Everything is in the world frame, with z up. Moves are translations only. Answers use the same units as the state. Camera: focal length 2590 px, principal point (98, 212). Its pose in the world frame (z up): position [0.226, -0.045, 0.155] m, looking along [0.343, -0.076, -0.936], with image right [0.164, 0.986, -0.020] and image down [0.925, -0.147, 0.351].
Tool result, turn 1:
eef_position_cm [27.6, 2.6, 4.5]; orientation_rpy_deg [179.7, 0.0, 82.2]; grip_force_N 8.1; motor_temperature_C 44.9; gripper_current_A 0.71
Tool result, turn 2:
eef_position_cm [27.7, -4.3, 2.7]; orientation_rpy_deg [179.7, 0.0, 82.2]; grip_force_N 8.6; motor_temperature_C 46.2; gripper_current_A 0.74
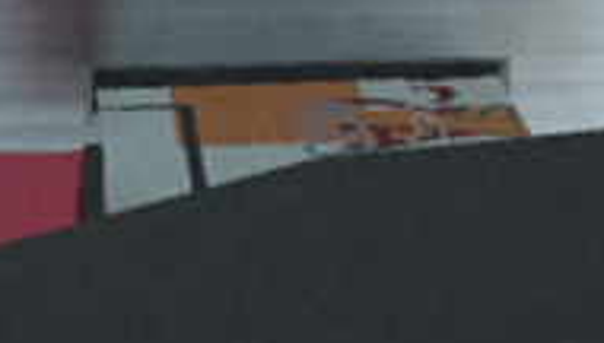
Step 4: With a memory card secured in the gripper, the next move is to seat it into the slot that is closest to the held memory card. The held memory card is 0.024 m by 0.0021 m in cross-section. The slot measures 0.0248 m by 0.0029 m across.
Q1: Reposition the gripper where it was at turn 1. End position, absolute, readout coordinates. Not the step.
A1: [27.6, 2.6, 4.5]
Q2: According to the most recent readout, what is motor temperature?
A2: 46.2 C
